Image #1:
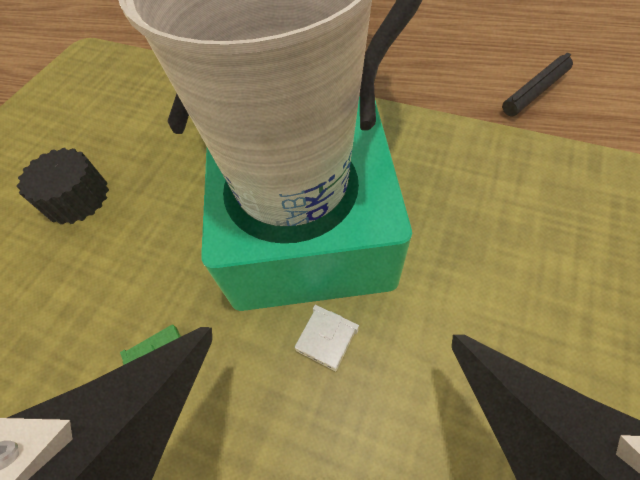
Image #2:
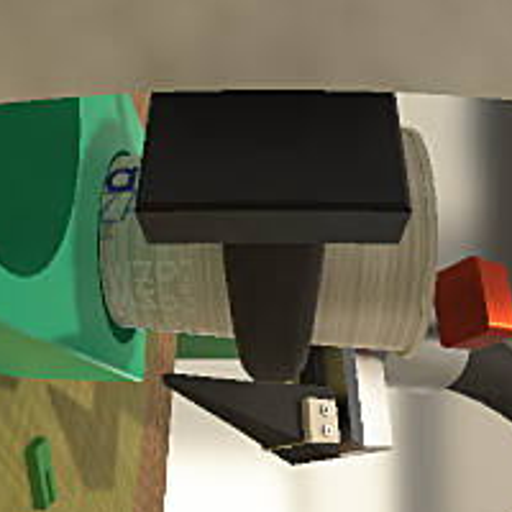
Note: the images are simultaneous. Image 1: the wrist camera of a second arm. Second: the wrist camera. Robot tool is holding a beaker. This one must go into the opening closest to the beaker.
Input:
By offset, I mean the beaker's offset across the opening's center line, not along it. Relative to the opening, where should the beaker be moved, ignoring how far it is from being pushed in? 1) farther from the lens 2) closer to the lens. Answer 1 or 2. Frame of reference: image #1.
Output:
2

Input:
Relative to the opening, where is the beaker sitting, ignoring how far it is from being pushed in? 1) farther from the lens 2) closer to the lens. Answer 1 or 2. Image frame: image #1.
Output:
1
